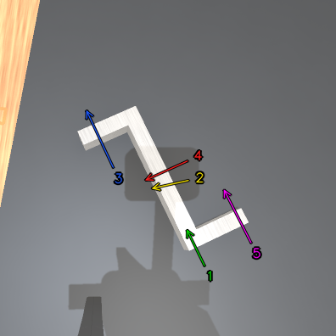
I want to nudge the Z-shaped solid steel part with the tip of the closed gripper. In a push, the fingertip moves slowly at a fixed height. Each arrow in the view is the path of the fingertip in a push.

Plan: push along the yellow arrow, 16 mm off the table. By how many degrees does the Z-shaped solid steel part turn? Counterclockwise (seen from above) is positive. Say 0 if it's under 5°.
-13
